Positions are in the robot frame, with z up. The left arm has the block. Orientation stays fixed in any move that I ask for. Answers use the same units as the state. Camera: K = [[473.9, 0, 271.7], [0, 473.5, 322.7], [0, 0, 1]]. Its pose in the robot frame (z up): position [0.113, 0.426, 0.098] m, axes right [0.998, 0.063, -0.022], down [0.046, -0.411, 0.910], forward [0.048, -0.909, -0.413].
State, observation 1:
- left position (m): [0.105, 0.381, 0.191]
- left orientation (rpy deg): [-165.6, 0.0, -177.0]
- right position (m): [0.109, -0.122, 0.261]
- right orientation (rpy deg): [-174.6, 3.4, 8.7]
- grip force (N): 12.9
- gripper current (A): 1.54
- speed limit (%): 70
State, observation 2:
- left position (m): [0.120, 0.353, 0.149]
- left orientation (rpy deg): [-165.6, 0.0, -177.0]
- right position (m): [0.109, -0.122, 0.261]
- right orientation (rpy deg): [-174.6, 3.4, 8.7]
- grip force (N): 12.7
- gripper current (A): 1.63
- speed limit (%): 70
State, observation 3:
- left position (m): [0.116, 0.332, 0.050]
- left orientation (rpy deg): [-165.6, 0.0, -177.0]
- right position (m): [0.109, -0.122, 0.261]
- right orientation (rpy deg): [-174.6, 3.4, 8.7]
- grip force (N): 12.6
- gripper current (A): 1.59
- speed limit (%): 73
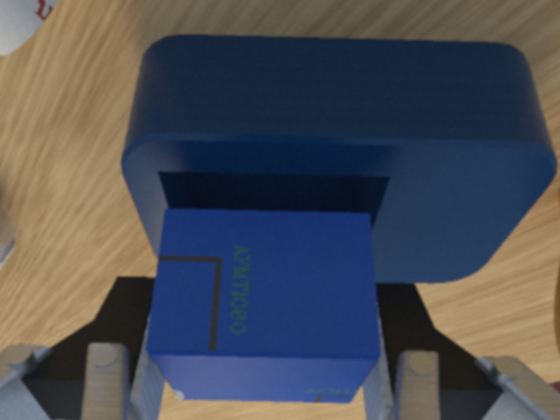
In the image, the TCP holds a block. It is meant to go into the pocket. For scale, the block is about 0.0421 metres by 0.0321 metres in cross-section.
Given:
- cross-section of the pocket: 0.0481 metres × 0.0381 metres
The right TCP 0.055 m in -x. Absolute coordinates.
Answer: [0.054, -0.122, 0.261]

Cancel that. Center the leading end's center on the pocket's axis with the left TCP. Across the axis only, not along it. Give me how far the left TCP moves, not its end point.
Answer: [0.001, 0.000, 0.000]

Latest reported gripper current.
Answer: 1.59 A
